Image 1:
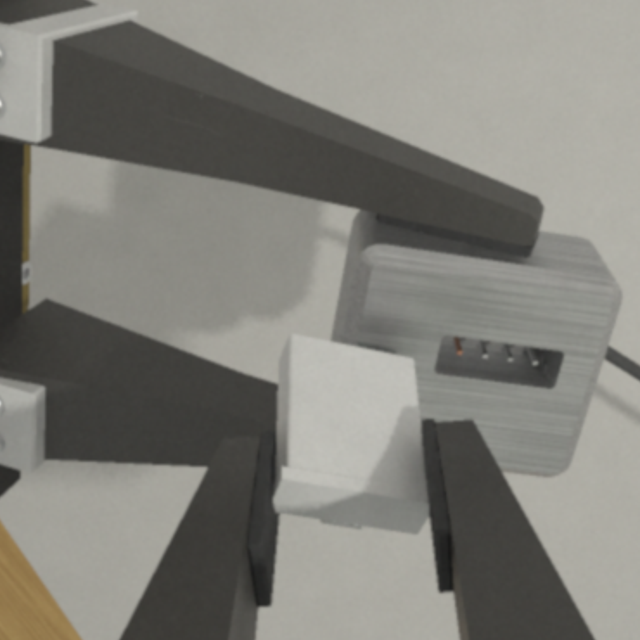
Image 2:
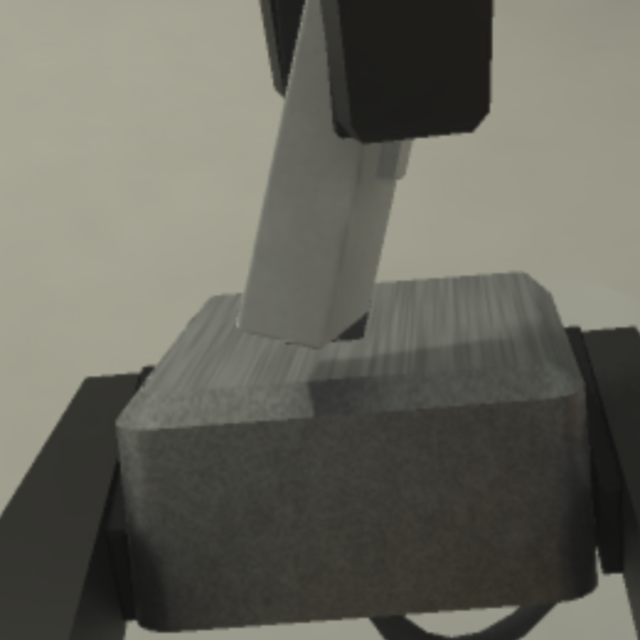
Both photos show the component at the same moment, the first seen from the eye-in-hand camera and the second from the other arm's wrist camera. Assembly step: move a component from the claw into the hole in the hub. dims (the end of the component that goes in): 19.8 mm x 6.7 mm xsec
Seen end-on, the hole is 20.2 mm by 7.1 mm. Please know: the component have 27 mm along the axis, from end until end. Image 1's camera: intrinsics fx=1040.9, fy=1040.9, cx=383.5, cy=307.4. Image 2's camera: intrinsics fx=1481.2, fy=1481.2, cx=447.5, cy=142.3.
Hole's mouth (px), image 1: [499, 362]
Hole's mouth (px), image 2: [331, 317]
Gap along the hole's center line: 5.3 mm
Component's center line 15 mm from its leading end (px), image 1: [349, 435]
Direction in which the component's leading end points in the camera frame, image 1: [-0.05, -0.68, 0.73]
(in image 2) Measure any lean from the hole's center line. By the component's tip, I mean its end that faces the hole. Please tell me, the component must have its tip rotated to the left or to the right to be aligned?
To the right.
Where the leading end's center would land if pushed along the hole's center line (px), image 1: [345, 343]
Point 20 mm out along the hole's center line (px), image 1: [521, 430]
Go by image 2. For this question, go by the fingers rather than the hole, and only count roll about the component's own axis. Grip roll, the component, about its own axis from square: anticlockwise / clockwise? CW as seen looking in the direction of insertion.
Clockwise
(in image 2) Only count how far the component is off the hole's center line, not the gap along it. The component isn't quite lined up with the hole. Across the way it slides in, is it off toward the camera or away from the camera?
toward
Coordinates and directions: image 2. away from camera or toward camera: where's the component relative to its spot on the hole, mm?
toward camera, 24.8 mm
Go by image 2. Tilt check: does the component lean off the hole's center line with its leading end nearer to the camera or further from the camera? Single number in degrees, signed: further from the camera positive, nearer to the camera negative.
-1
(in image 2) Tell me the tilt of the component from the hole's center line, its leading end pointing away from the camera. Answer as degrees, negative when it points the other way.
-1
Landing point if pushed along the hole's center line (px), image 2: [312, 386]
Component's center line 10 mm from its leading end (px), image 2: [333, 198]
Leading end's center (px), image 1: [346, 359]
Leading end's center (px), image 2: [306, 321]
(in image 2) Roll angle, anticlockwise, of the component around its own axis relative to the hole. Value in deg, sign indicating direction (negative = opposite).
-8
